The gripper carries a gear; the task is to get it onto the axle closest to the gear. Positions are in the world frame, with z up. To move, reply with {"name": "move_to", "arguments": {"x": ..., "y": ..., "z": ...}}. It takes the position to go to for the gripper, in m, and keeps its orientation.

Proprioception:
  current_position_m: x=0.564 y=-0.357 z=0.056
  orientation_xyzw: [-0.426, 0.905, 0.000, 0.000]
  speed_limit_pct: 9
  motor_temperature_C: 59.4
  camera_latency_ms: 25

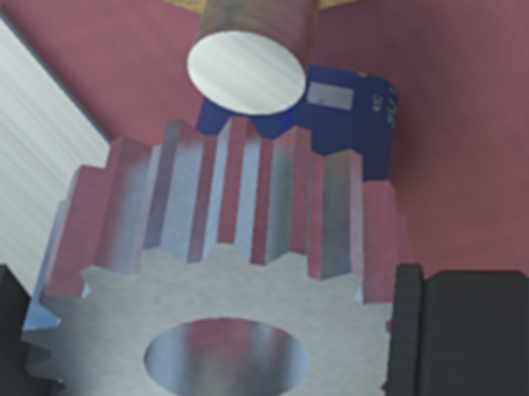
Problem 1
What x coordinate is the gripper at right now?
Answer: 0.564 m

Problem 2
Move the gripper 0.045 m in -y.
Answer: {"name": "move_to", "arguments": {"x": 0.564, "y": -0.402, "z": 0.056}}

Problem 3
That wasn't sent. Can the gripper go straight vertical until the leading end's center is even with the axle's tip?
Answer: {"name": "move_to", "arguments": {"x": 0.564, "y": -0.357, "z": 0.034}}
